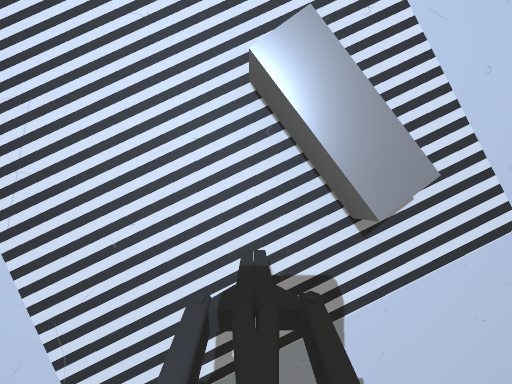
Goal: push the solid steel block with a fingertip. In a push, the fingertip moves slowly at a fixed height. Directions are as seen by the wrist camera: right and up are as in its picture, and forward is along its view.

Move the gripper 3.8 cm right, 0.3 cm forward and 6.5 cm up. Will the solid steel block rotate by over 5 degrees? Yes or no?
No

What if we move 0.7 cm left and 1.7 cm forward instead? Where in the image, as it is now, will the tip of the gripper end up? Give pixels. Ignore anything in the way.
(240, 252)

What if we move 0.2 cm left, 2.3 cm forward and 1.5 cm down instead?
(249, 277)

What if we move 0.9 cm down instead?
(253, 279)
